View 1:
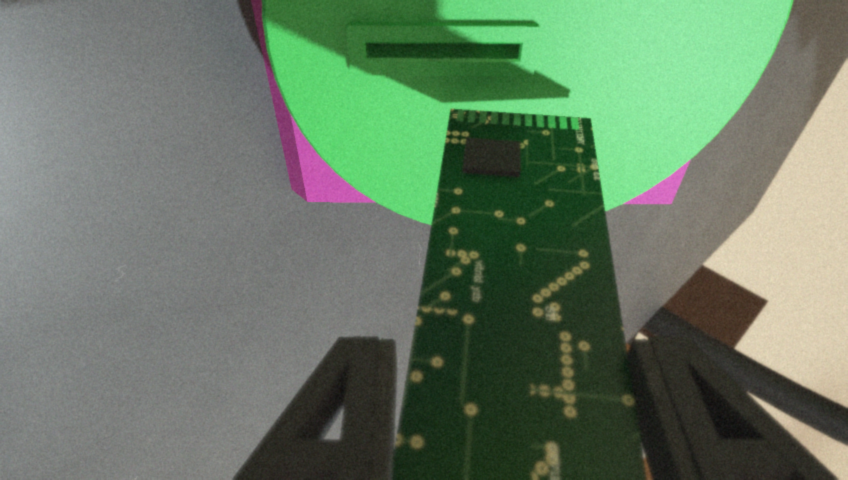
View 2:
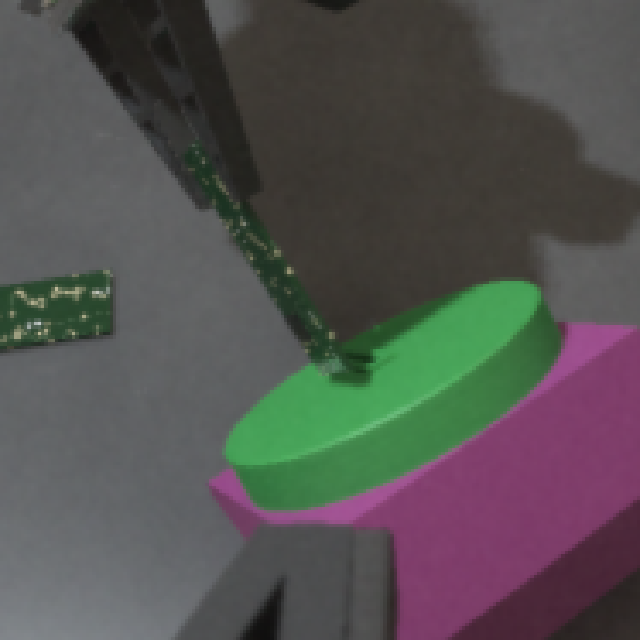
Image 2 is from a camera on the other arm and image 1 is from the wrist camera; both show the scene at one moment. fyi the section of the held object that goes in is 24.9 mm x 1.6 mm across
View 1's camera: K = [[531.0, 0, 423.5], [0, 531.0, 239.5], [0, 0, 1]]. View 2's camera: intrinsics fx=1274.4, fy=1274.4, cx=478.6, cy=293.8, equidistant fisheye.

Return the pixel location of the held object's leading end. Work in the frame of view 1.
(519, 116)
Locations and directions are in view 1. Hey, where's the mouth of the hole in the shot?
(442, 51)
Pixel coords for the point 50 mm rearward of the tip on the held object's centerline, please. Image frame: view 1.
(517, 360)
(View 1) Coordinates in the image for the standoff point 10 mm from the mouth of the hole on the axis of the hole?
(444, 80)
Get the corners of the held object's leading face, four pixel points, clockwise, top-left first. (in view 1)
(450, 107), (590, 117), (588, 124), (450, 115)
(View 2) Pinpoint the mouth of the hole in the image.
(358, 356)
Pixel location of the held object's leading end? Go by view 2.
(338, 372)
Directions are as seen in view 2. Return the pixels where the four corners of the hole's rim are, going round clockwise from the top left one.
(337, 356), (345, 351), (381, 357), (372, 362)
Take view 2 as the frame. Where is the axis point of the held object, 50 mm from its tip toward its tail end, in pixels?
(227, 199)
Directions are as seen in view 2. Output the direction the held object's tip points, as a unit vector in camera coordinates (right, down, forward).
[0.53, 0.84, 0.13]
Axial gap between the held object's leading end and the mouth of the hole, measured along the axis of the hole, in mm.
3 mm
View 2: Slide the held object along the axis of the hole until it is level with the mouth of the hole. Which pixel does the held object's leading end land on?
(343, 382)
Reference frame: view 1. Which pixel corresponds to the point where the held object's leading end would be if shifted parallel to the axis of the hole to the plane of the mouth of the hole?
(517, 108)
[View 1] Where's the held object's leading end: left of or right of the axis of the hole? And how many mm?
right, 11 mm
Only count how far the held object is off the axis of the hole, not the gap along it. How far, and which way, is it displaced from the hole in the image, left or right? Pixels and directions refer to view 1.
11 mm right
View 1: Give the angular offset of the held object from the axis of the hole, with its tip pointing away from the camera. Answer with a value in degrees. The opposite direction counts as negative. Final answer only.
-1
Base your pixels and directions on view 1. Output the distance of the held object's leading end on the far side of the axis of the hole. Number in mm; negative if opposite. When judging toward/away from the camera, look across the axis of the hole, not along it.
14
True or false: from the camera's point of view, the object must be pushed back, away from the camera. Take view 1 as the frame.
False
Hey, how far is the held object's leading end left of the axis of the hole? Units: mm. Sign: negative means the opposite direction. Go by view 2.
6
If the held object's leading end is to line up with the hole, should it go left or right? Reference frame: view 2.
right
